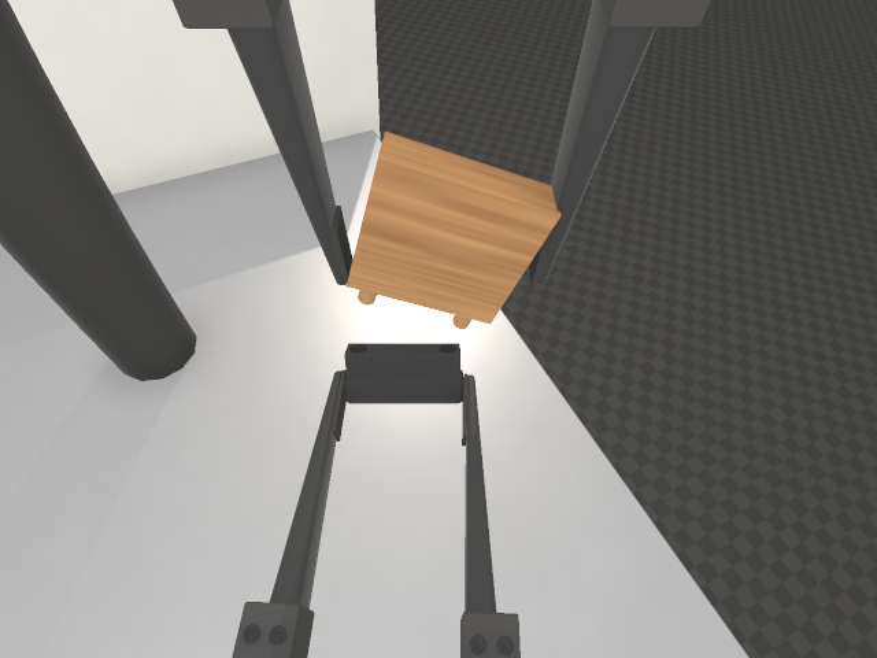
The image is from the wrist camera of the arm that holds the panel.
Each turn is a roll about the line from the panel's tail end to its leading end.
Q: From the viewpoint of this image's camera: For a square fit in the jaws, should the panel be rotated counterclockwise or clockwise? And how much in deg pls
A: 4.1 degrees counterclockwise
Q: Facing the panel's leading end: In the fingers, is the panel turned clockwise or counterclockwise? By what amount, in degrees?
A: 4.1 degrees counterclockwise
